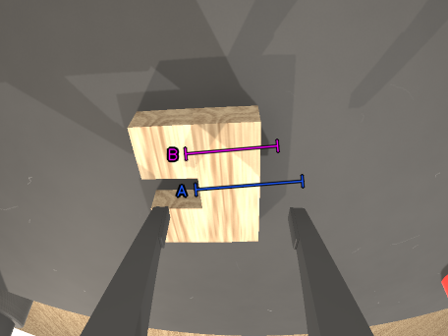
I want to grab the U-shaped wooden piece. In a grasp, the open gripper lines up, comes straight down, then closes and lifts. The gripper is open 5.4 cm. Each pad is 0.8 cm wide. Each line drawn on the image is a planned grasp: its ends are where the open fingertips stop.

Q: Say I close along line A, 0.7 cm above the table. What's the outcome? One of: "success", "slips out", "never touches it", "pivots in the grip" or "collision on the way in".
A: success
